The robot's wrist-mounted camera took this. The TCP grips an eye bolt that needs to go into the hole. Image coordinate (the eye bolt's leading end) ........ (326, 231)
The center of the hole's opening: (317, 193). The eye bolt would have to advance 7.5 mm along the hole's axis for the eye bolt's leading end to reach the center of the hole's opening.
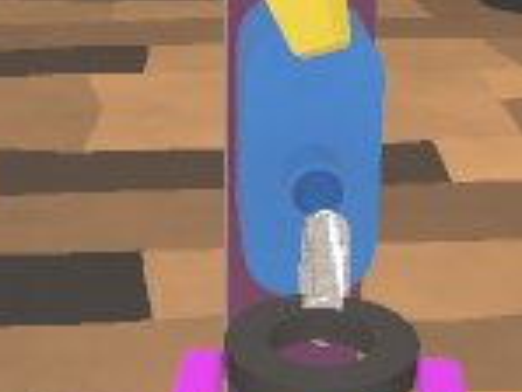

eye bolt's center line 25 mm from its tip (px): (323, 299)
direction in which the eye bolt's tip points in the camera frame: [0.07, -0.49, 0.87]
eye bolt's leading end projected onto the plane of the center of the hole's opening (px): (321, 214)
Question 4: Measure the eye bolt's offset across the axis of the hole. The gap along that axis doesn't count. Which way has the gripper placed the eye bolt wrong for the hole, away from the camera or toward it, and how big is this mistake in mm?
Away from the camera, 4.0 mm.
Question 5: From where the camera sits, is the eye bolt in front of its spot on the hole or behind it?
behind
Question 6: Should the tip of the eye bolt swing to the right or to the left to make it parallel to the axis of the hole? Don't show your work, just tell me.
left
